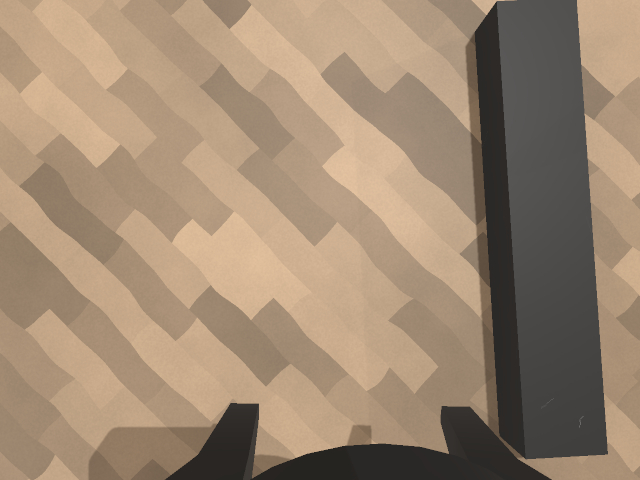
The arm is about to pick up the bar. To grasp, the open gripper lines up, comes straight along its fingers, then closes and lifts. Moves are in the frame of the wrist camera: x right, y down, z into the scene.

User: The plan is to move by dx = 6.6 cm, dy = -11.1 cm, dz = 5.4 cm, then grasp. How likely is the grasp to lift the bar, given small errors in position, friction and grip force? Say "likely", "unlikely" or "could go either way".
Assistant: unlikely

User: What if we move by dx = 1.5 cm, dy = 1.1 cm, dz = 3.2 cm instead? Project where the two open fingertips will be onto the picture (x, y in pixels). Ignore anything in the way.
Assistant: [327, 418] and [473, 420]

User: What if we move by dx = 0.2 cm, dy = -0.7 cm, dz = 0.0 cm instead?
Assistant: [267, 380] and [449, 383]

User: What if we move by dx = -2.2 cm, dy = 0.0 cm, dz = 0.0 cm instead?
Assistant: [156, 410] and [339, 412]

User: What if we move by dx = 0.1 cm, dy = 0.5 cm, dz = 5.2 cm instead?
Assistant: [281, 376] and [411, 378]
